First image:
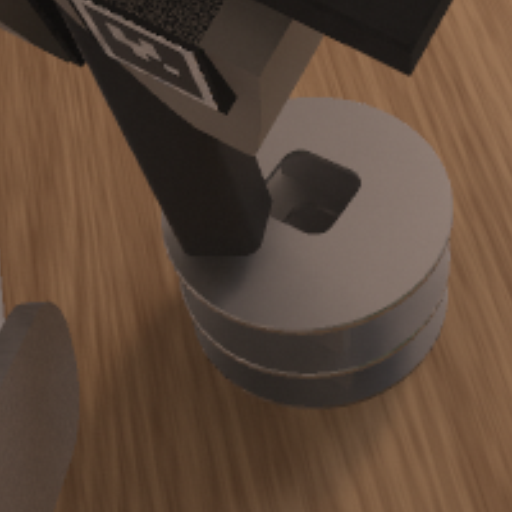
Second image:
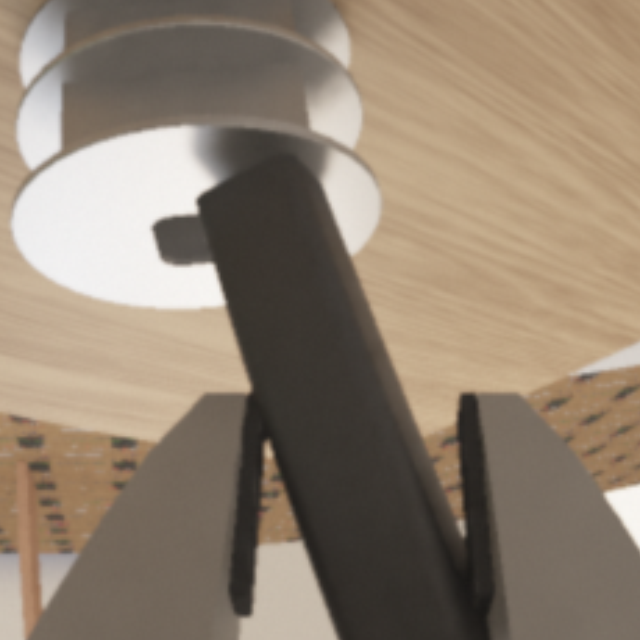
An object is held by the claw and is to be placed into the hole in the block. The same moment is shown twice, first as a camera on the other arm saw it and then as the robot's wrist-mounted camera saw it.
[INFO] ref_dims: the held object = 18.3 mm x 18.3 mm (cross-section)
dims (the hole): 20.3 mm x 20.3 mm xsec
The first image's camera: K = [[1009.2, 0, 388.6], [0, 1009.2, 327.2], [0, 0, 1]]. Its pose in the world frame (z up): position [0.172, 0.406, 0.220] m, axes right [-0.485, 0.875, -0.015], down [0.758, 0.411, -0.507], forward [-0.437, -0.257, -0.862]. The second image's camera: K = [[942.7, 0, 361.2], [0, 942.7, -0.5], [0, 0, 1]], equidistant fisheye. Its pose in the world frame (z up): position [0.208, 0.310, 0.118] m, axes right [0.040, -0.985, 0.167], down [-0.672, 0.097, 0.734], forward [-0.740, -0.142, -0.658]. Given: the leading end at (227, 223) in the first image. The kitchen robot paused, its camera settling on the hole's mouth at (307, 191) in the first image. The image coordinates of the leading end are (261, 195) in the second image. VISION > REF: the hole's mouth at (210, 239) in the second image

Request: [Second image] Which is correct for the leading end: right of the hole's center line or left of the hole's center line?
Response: Right

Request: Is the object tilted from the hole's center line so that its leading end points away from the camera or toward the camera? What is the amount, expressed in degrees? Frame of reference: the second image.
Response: 0°

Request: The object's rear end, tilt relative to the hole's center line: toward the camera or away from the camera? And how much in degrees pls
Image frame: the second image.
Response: 0°

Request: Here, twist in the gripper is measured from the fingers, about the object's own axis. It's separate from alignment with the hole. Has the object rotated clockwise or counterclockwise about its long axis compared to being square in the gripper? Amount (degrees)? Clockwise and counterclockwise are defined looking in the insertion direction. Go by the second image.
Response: 19° counterclockwise

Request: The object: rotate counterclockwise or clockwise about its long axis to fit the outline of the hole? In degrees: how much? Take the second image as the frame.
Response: 23° clockwise

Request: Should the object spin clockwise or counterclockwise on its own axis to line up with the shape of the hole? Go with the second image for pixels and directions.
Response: Clockwise

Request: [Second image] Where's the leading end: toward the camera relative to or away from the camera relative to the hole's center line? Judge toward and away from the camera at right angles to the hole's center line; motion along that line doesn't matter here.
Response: Toward

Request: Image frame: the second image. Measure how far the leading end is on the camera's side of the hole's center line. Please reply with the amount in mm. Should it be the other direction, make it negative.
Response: 18

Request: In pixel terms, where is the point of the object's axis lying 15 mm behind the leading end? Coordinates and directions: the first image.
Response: (206, 176)

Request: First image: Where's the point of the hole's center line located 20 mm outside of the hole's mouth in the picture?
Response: (299, 131)

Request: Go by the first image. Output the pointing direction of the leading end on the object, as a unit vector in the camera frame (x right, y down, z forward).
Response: [0.16, 0.57, 0.80]

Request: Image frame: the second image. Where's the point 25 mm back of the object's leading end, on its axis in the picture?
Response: (308, 332)

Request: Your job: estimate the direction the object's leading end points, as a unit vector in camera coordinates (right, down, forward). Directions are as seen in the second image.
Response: [-0.33, -0.71, 0.62]

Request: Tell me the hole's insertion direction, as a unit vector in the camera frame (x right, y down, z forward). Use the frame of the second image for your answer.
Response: [-0.17, -0.73, 0.66]

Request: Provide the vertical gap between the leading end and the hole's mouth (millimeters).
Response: 2

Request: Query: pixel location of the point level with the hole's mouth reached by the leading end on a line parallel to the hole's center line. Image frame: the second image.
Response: (259, 183)

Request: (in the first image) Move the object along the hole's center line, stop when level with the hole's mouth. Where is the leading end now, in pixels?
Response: (229, 230)
